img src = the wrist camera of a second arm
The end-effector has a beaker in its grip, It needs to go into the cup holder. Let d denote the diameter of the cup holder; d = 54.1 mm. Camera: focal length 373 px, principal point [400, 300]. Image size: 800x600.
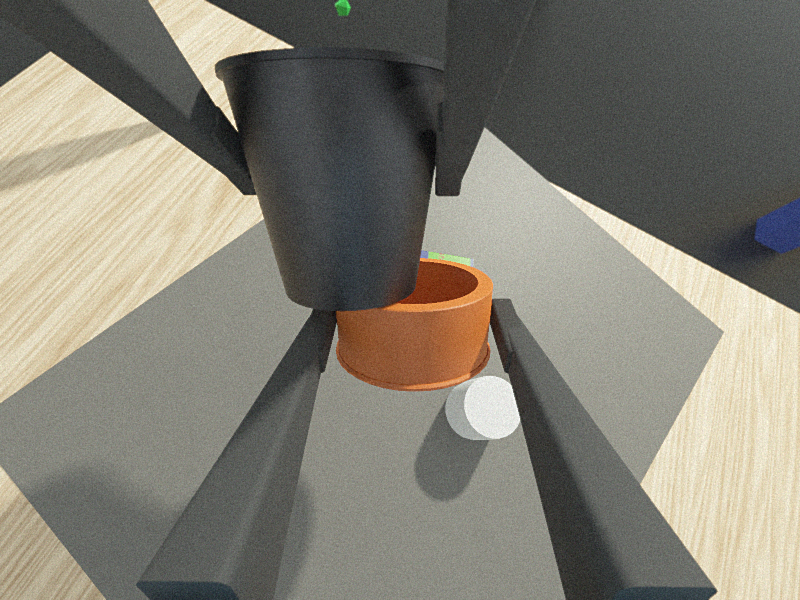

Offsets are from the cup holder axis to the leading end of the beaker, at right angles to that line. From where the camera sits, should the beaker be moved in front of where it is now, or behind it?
behind
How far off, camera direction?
8.5 mm too close to the camera.
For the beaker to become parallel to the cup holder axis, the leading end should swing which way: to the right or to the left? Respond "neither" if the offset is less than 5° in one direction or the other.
neither
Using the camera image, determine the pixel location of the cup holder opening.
[413, 279]
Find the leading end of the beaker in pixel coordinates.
[352, 285]
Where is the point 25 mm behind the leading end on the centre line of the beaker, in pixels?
[348, 222]
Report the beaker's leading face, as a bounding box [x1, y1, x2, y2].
[286, 266, 415, 310]
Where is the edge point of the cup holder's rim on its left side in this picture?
[348, 280]
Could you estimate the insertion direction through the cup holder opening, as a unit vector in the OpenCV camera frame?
[0.01, 0.92, 0.38]
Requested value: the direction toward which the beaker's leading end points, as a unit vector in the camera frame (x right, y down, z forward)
[0.01, 0.92, 0.38]
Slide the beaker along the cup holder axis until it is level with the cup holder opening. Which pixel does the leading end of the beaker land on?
[352, 287]
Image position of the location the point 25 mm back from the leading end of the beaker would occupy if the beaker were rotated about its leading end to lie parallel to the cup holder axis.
[348, 222]
